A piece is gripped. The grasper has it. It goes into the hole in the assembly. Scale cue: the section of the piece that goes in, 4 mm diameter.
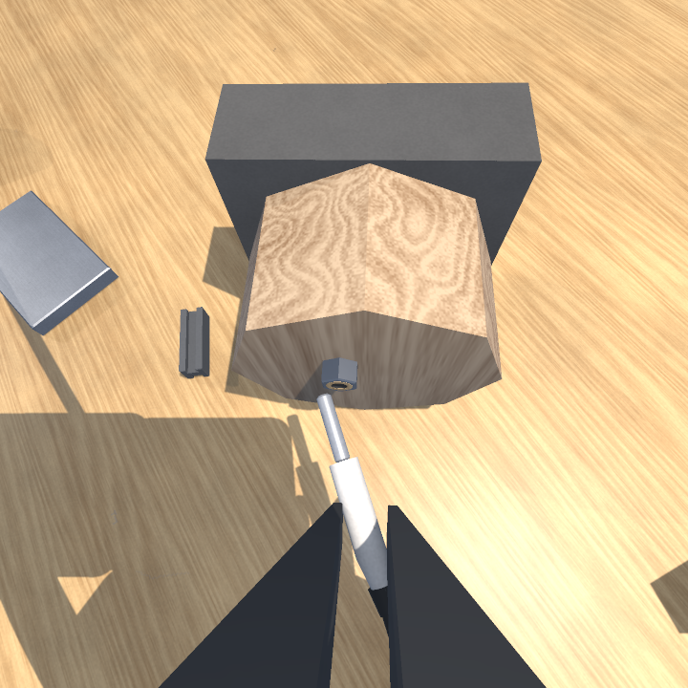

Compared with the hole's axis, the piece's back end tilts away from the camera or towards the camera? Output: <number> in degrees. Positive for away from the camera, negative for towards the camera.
+4
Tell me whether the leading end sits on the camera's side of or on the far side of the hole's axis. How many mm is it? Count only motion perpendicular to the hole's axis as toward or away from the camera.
0.9 mm to the far side
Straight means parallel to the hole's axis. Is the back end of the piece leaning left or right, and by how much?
Right, 21°
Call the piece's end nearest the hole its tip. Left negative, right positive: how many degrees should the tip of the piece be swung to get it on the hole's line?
21°
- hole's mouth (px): [339, 386]
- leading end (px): [323, 395]
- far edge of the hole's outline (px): [339, 388]
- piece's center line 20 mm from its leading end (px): [345, 469]
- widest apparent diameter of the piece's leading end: 10 px
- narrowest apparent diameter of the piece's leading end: 2 px
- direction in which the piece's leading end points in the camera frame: [-0.30, -0.91, 0.28]
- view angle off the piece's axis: 78°
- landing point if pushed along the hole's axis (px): [323, 386]
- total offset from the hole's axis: 4.2 mm
